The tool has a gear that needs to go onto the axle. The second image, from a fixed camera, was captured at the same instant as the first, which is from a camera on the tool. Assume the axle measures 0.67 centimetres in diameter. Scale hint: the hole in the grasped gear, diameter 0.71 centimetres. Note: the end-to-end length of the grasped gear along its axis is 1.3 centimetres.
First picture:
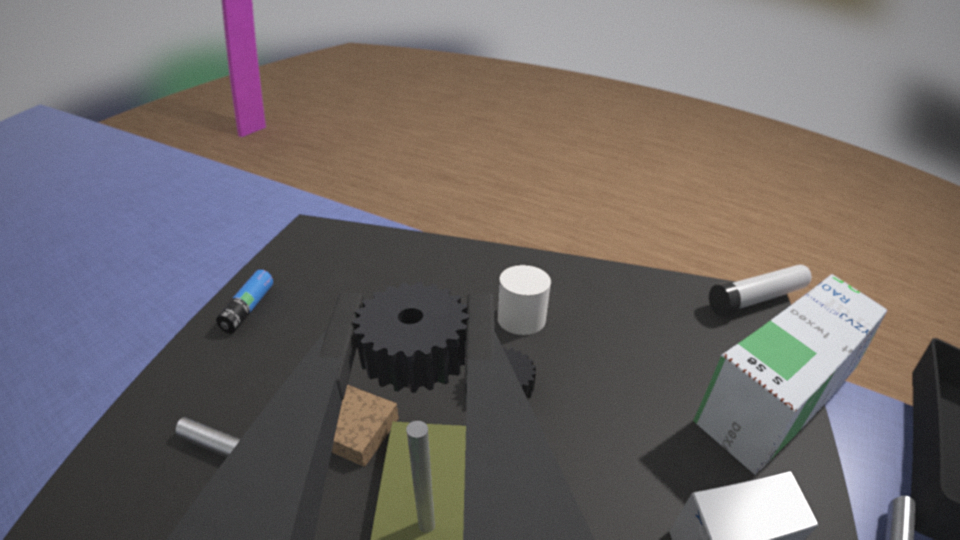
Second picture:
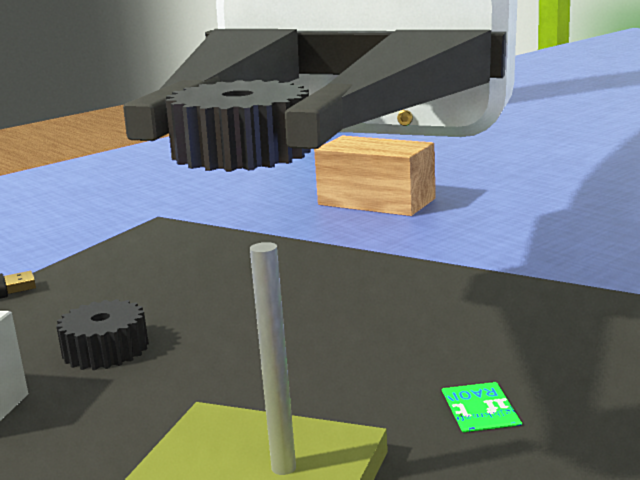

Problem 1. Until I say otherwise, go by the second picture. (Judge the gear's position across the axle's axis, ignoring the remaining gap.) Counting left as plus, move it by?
-3 mm
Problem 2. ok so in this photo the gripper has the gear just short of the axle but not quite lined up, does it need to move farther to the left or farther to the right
farther to the right
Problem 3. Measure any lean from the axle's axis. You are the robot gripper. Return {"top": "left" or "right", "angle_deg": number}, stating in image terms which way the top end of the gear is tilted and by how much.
{"top": "right", "angle_deg": 2}
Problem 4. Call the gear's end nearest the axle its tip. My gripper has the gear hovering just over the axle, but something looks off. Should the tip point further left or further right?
Further right.
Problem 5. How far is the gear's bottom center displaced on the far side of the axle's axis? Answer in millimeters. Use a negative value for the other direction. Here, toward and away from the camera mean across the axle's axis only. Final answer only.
-7
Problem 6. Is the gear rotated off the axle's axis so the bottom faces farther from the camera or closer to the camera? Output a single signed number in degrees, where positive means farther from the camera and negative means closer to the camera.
+1
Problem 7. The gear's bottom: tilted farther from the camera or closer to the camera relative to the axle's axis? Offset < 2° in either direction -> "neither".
neither
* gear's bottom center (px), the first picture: (414, 352)
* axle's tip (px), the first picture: (417, 429)
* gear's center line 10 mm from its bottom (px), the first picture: (411, 325)
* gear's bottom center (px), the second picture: (241, 151)
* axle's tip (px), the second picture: (263, 247)
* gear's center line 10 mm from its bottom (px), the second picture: (238, 108)
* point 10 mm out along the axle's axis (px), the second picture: (259, 208)
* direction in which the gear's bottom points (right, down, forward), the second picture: [0.04, 0.93, 0.35]
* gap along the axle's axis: 26 mm
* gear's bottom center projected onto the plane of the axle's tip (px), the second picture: (252, 258)
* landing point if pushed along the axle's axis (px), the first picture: (418, 411)
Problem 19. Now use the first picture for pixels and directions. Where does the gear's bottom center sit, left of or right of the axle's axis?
right
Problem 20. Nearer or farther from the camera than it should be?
farther
